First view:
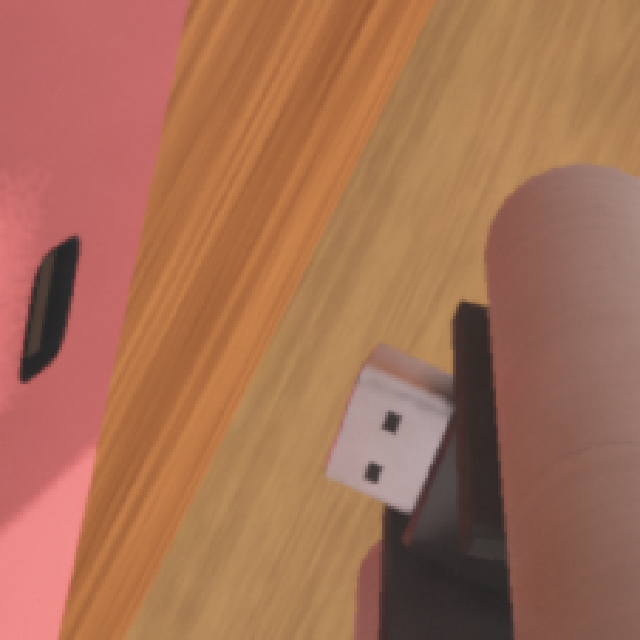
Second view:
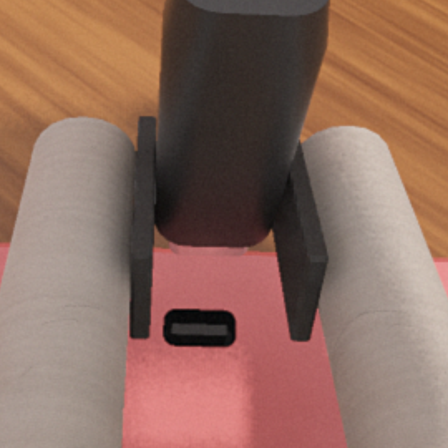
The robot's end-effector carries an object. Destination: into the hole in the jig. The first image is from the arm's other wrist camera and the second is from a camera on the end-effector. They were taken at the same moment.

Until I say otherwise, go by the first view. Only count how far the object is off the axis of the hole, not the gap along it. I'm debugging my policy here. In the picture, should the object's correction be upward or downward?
Downward
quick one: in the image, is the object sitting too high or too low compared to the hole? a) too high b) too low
a
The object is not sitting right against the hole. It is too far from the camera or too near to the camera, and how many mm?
Too far from the camera, by 3 mm.
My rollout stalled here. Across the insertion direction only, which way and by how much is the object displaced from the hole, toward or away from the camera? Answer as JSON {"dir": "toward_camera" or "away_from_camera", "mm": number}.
{"dir": "away_from_camera", "mm": 3}
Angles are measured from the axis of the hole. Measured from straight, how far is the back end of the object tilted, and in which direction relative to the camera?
2°, away from the camera
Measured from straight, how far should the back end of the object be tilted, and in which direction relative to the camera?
2°, toward the camera
